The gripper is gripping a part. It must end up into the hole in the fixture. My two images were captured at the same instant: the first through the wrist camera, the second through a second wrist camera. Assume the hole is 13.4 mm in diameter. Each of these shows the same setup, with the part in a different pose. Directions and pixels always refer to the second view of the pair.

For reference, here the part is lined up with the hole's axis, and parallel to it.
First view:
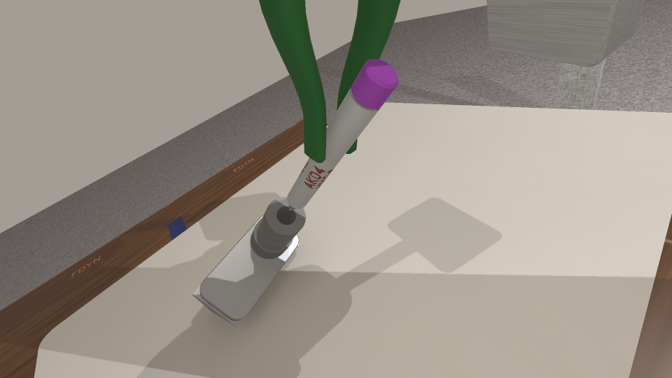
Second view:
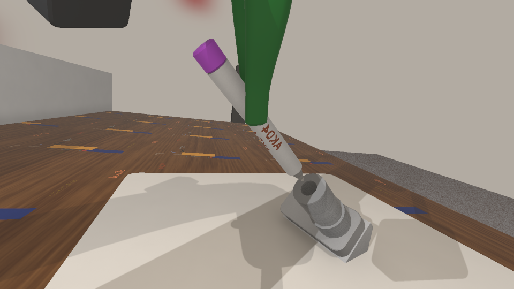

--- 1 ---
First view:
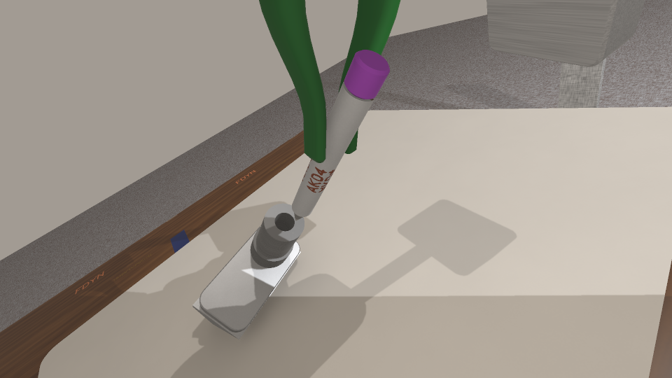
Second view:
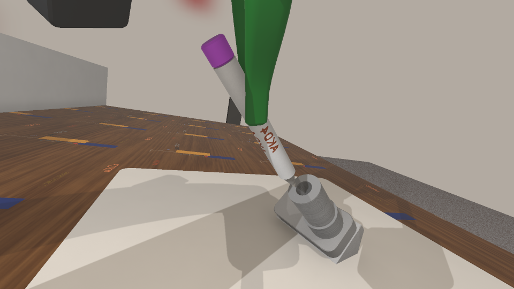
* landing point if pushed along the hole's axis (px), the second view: (299, 193)
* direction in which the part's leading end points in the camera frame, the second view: [0.44, 0.71, 0.55]

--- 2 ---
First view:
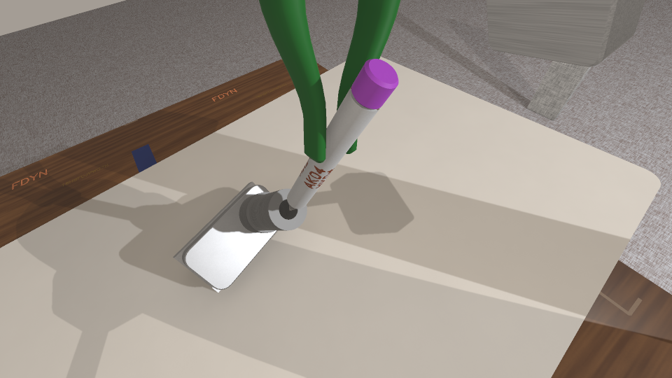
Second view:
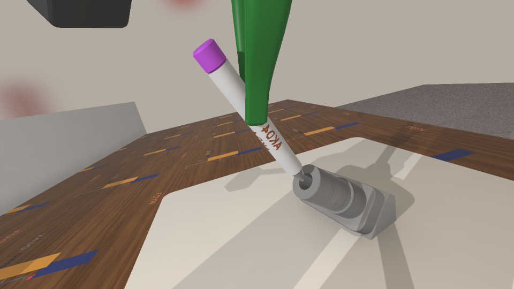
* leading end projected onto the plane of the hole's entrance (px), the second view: (305, 181)
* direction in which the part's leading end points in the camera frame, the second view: [0.53, 0.65, 0.54]
